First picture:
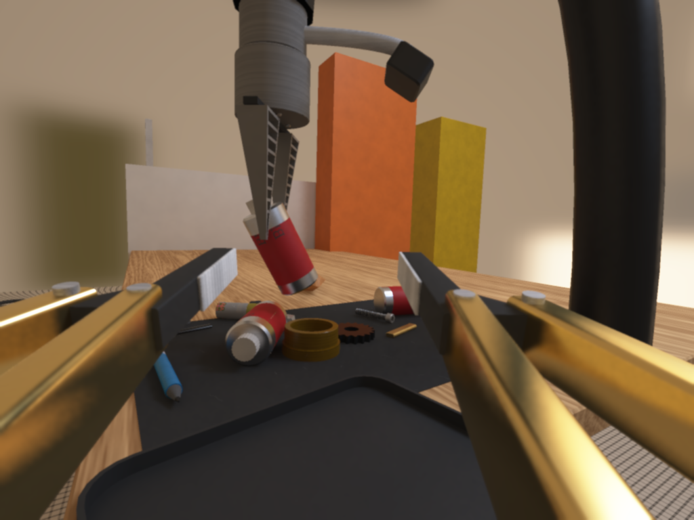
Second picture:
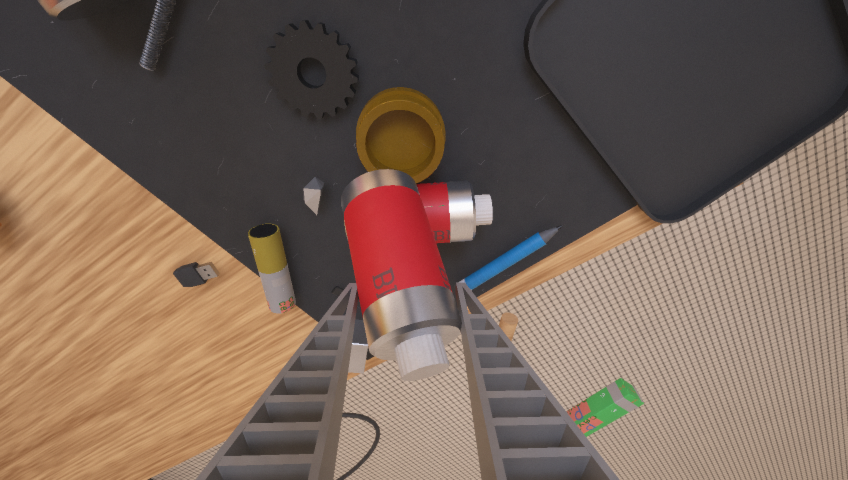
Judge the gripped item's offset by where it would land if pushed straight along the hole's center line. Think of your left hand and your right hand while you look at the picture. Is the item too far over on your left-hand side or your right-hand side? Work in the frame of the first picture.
It's too far over on the left-hand side.
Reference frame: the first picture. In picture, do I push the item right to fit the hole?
Yes
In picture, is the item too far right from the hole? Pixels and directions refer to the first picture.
No
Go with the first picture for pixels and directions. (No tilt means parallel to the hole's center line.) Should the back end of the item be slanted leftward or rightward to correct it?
It should be slanted rightward.
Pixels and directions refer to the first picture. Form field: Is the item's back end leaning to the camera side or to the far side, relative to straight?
The back end leans 10° to the camera side.
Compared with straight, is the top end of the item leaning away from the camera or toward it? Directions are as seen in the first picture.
Toward
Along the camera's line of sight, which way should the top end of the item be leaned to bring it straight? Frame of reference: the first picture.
Away from the camera
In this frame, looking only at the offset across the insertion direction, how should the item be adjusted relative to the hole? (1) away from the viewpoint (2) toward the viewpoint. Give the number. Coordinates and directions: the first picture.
2
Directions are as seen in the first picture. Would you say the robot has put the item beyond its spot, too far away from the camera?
Yes
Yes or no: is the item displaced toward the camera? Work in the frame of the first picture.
No
